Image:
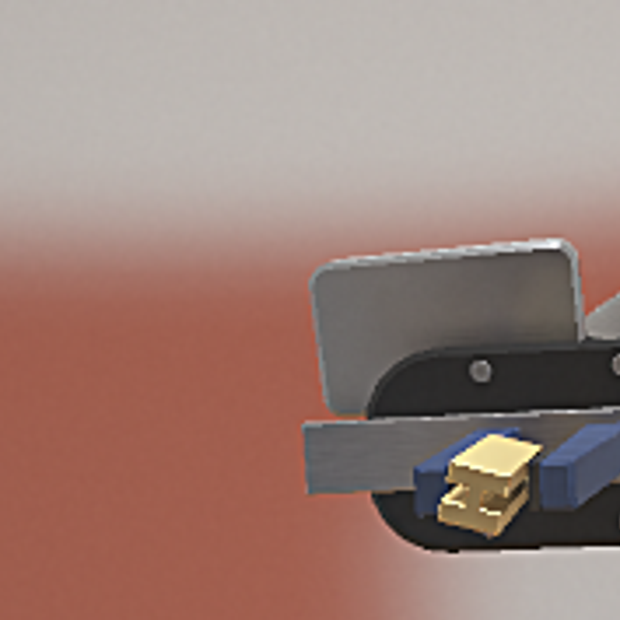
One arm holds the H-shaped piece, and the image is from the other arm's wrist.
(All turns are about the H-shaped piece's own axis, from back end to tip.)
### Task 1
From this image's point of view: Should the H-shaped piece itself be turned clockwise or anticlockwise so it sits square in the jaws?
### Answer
Anticlockwise
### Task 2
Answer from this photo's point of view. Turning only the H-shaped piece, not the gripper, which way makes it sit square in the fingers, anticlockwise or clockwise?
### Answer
Anticlockwise
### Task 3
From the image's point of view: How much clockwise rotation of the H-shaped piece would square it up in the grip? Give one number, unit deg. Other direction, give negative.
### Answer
-17
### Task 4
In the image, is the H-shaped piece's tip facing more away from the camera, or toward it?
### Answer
Toward
